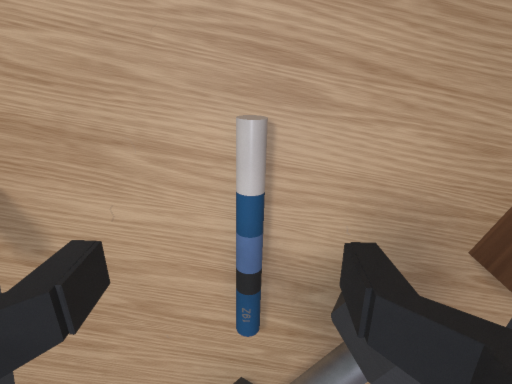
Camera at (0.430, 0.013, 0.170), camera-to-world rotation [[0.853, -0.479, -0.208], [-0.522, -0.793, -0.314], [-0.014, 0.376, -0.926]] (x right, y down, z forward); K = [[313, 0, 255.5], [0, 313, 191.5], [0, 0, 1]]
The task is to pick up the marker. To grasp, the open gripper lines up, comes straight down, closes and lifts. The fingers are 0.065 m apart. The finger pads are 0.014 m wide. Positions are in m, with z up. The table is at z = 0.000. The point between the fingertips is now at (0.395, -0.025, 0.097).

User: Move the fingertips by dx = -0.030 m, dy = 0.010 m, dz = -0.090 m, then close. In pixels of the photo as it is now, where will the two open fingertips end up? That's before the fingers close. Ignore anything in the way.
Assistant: (126, 177) and (244, 177)

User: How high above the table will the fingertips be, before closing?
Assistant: 0.007 m

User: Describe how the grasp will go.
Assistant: A finger hits the marker on the way in.

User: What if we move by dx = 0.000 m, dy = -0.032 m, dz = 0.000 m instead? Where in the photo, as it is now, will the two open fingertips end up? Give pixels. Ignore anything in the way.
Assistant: (176, 336) and (387, 339)

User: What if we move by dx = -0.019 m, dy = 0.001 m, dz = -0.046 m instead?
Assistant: (122, 216) and (274, 217)

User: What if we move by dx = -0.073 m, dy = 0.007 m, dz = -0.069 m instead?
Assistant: (53, 236) and (177, 237)

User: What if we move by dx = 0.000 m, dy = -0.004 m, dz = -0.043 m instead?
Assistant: (161, 207) and (320, 208)
